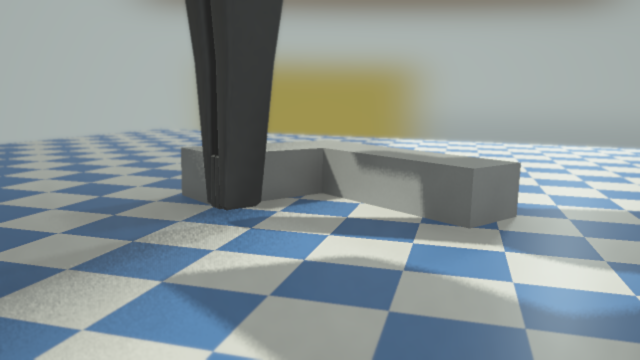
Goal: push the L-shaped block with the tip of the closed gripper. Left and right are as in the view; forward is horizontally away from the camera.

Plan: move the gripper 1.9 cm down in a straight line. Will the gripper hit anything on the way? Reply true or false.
true
